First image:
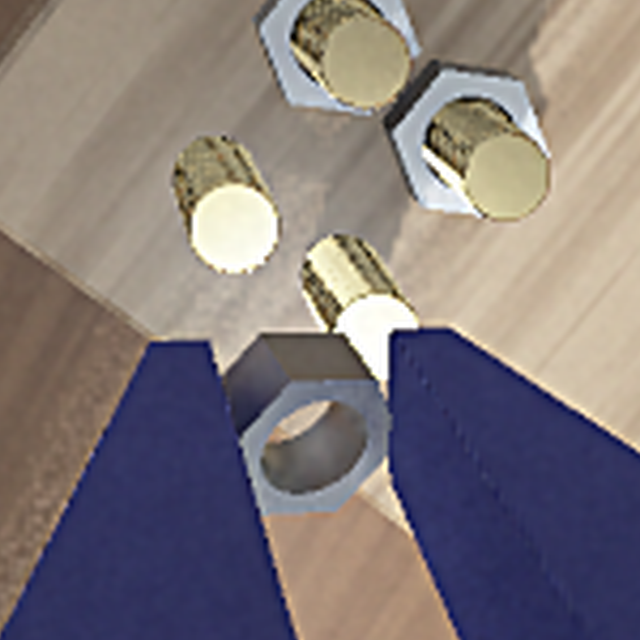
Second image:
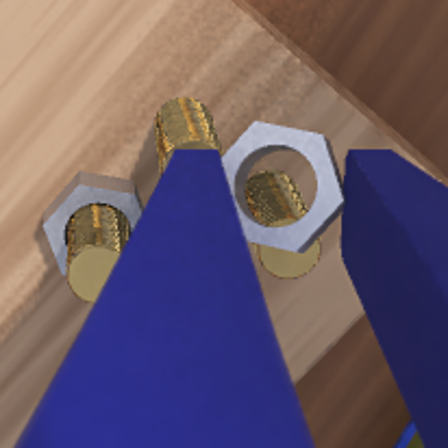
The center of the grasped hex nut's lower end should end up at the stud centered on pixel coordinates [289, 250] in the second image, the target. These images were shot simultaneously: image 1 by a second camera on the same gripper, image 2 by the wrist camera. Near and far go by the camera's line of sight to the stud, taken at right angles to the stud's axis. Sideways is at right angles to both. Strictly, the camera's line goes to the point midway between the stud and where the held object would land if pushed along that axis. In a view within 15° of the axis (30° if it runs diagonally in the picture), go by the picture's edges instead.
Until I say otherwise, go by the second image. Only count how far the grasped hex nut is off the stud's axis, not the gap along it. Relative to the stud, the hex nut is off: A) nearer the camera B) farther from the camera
A
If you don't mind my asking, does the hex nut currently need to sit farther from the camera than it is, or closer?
farther
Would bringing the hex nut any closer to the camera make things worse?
Yes
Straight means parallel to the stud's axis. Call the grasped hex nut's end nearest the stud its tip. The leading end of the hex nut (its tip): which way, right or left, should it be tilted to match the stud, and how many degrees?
Left, 6.6°
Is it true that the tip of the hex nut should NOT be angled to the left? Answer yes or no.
no
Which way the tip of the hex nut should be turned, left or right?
It should be turned to the left.
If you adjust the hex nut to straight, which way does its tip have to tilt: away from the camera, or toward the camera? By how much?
Toward the camera, 24.9 degrees
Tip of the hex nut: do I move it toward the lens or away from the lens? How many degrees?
Toward the lens, 24.9°
